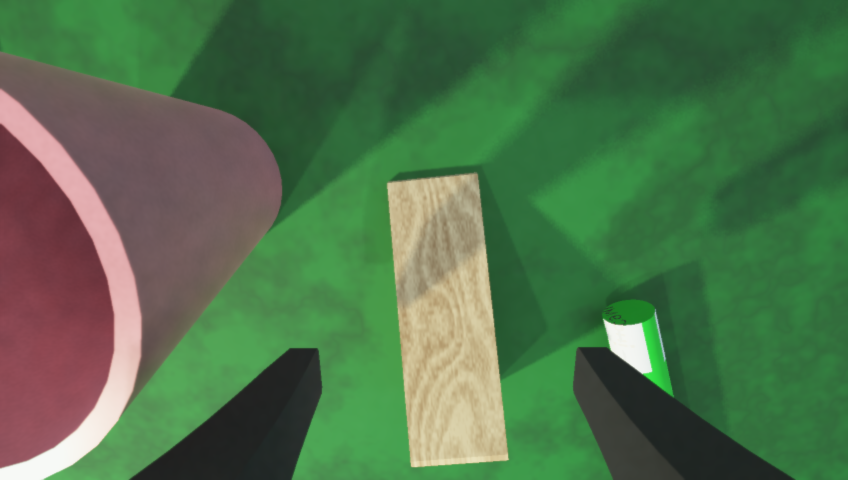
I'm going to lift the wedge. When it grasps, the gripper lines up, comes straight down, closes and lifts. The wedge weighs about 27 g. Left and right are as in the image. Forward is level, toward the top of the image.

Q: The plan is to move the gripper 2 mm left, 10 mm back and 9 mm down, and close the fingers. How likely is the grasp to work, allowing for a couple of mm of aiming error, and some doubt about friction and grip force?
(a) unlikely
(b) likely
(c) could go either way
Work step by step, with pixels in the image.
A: Open fingertips: (322, 381) and (553, 380)
Their height above the table: 27 mm
Way in: clear.
The fingers overlap it by 4 mm from their tips.
Width at the pads: 28 mm
Once gripped, the pads press on it head-on.
Weight: about 27 g
Center of mass: (447, 337), 10 mm horizontally from the middle of where it's gripped
The pads can hold that.
Answer: b

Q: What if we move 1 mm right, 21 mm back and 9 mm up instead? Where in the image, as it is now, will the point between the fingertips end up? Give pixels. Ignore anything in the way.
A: (451, 457)

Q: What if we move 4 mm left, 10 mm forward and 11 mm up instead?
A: (432, 357)

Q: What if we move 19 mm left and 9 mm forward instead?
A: (374, 339)

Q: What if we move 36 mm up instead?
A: (453, 477)

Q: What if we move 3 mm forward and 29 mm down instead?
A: (443, 311)

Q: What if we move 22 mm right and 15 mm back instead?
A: (525, 415)

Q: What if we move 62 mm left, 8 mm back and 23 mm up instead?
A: (178, 453)
